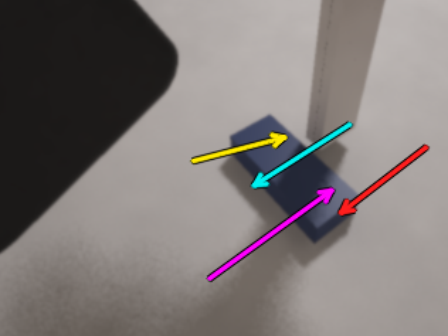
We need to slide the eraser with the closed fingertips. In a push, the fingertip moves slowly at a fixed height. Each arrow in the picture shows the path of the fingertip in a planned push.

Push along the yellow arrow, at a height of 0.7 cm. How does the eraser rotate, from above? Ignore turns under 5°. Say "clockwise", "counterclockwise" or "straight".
clockwise

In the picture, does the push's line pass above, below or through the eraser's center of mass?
Above it

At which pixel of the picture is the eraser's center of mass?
(290, 172)

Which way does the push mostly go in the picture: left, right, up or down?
right
